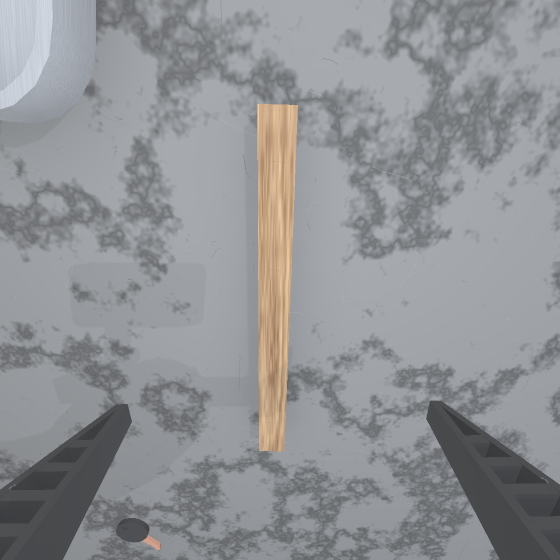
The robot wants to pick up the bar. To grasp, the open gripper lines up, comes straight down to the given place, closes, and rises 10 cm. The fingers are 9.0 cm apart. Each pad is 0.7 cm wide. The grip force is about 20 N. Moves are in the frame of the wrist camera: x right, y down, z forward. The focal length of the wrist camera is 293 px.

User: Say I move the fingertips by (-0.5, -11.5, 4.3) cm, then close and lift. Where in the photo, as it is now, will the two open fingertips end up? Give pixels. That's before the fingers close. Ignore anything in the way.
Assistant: (167, 113) and (367, 112)

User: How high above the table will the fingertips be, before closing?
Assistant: 1.1 cm

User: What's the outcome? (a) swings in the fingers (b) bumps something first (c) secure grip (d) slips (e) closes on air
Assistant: c

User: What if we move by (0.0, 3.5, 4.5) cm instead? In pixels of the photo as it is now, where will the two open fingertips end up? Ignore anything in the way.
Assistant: (180, 443) and (377, 441)

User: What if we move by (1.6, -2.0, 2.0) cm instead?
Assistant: (202, 333) and (444, 330)

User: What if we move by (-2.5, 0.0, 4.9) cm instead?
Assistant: (131, 365) and (322, 363)

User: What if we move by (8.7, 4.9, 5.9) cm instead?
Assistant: (363, 457) and (542, 455)

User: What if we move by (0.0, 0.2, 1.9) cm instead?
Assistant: (156, 394) and (401, 392)

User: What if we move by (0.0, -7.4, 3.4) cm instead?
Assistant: (171, 197) and (386, 196)

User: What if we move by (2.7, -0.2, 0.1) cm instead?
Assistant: (220, 404) and (514, 400)

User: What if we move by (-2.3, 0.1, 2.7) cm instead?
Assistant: (107, 384) and (336, 381)
